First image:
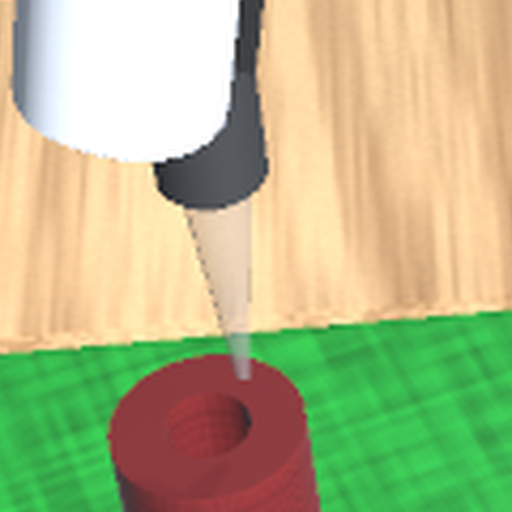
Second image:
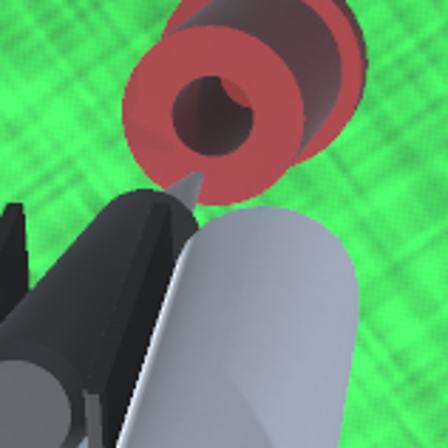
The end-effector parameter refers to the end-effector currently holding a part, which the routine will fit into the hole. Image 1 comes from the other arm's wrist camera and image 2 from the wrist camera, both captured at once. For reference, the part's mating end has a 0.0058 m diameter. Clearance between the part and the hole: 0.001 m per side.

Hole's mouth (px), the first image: (206, 425)
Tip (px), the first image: (242, 375)
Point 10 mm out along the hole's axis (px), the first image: (191, 343)
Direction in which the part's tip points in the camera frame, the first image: [0.06, 0.76, 0.65]
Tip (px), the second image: (197, 177)
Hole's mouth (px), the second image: (212, 116)
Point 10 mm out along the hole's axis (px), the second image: (188, 140)
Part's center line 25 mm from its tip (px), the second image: (139, 252)
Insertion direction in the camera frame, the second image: [0.07, -0.13, 0.99]
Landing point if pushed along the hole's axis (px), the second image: (213, 159)
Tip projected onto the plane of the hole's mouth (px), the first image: (252, 432)

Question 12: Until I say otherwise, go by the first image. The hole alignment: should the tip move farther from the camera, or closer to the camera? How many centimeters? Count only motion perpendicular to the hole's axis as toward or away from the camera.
0.18 cm farther

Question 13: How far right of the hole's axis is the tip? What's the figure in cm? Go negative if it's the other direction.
0.37

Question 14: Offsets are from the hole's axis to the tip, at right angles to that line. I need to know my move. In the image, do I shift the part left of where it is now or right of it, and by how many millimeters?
Left of it, 3.7 mm

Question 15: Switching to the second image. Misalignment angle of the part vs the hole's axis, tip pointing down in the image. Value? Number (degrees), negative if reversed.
0
